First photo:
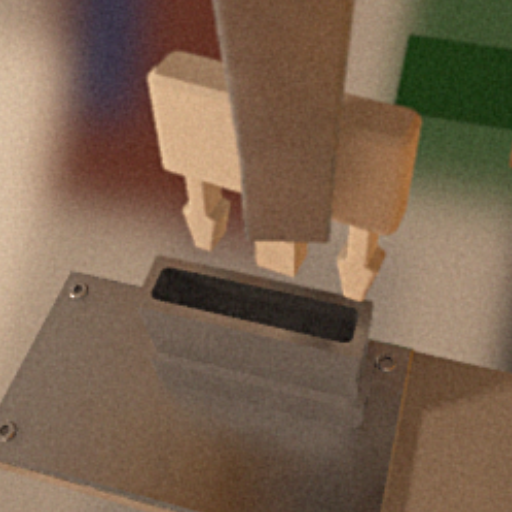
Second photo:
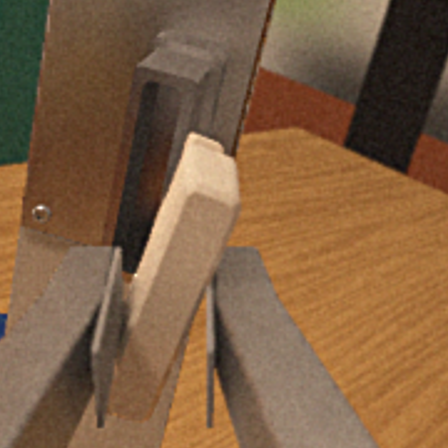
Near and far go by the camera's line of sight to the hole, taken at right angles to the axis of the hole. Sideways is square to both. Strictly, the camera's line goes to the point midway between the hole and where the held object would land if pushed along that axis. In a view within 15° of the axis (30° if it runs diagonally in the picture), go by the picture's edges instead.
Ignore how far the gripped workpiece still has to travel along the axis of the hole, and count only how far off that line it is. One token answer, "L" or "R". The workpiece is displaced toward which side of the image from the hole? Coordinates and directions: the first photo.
R
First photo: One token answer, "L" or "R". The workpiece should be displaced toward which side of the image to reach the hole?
L
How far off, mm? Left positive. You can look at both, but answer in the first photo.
-6.3 mm
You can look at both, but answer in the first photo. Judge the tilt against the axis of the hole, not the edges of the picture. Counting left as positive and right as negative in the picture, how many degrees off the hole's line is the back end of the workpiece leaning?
-3.0°
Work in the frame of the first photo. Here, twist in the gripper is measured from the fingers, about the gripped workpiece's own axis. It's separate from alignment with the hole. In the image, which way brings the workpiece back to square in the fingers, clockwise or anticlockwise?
anticlockwise
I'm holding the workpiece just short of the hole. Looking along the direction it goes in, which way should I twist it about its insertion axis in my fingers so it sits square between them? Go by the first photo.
Counterclockwise
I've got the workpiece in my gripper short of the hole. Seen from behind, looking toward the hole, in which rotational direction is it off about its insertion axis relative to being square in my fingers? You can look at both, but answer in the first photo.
Clockwise
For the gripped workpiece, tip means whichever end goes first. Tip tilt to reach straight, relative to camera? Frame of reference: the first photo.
8.3° away from the camera.
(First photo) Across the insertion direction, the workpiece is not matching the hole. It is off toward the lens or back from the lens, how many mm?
Back from the lens, 5.6 mm.
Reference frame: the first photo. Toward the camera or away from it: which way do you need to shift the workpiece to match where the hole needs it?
Toward
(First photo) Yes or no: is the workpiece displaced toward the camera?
No
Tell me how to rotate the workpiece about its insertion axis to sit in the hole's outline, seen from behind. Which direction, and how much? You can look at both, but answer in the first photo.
Counterclockwise, 8.2 degrees
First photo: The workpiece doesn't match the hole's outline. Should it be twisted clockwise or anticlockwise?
anticlockwise
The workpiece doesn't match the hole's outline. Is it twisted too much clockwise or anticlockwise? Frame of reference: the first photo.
clockwise
